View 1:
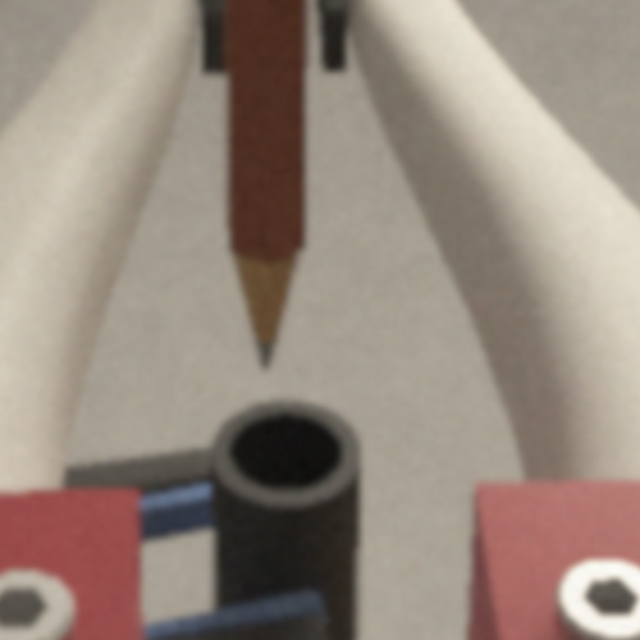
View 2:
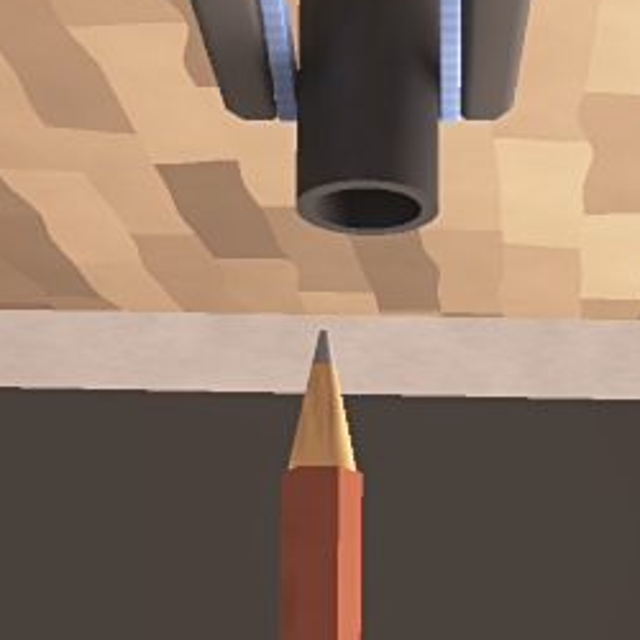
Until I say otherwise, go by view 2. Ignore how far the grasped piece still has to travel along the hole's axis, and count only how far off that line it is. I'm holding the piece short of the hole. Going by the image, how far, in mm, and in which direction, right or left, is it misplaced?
4 mm, left
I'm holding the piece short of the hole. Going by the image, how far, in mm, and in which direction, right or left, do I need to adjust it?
4 mm, right
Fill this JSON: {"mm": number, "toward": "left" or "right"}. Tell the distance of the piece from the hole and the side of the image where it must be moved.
{"mm": 4, "toward": "right"}
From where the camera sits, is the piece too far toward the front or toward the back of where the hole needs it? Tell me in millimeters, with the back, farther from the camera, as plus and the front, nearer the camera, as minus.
-2 mm
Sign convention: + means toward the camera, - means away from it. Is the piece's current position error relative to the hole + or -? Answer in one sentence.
The error is +.
